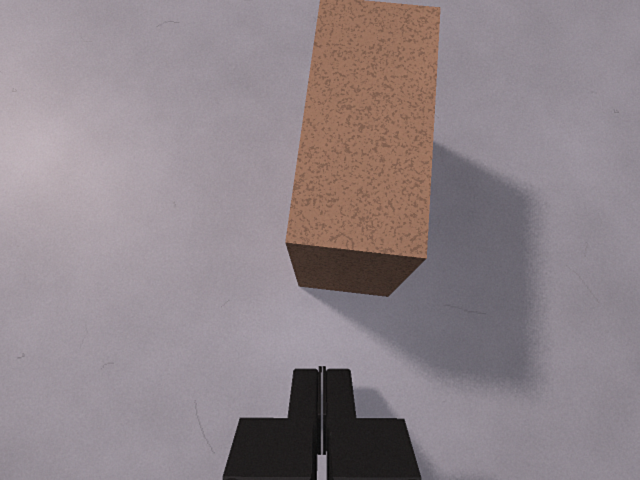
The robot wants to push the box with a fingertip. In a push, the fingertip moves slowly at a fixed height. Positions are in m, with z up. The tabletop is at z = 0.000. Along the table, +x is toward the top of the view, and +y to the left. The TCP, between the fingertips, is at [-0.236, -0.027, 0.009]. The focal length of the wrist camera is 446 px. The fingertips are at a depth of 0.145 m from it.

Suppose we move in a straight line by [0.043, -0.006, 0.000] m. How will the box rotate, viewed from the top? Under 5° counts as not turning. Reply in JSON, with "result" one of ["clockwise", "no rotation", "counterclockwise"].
{"result": "no rotation"}
